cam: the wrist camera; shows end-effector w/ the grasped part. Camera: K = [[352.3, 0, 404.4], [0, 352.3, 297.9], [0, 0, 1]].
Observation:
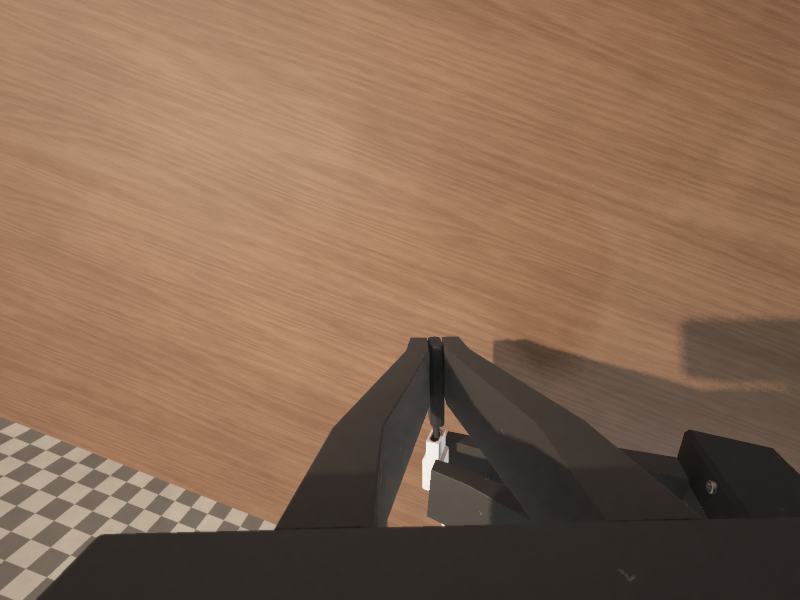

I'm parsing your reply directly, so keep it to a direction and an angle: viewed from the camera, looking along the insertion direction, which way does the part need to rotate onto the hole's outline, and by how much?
clockwise 23°
